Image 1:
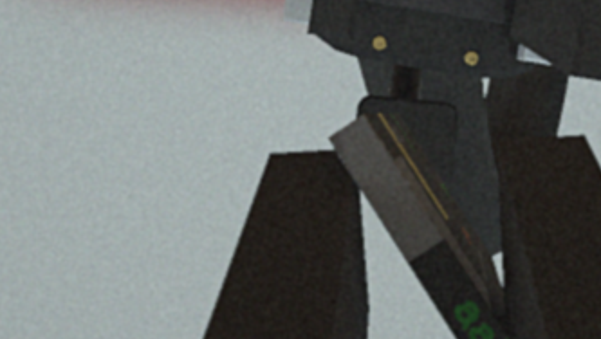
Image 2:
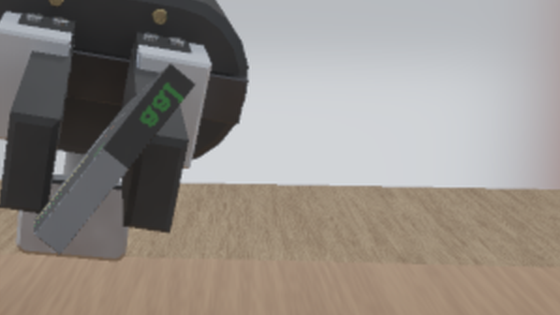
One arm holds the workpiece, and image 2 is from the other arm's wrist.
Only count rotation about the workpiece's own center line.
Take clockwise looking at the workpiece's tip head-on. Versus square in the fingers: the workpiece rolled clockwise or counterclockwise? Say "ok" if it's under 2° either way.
clockwise

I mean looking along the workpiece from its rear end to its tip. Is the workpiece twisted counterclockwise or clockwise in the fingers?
counterclockwise

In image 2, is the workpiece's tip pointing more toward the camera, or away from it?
toward

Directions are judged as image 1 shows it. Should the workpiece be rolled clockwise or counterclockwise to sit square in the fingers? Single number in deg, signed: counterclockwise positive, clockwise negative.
-30
